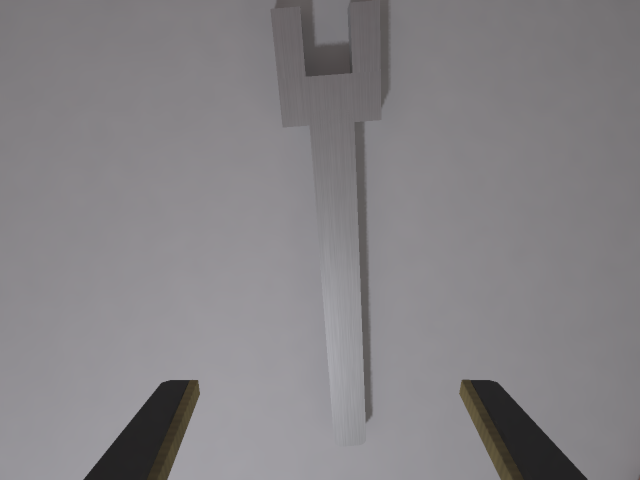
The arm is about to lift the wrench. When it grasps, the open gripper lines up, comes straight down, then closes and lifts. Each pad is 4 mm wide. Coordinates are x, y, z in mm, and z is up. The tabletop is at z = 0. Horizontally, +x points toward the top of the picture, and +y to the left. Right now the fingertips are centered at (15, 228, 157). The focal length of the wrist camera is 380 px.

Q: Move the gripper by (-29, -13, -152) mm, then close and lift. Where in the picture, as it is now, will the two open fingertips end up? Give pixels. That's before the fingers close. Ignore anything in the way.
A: (292, 251) and (389, 251)

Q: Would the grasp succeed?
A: Yes

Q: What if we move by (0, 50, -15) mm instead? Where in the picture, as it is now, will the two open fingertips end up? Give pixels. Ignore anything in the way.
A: (32, 347) and (260, 347)

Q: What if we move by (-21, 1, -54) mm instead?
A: (241, 329) and (400, 329)

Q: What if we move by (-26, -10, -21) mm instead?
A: (259, 402) and (455, 402)

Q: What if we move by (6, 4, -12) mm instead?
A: (196, 332) and (432, 333)

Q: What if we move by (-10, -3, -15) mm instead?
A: (227, 377) and (445, 377)

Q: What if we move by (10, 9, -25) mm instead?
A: (188, 296) and (401, 297)

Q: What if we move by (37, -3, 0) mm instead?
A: (193, 238) and (497, 239)
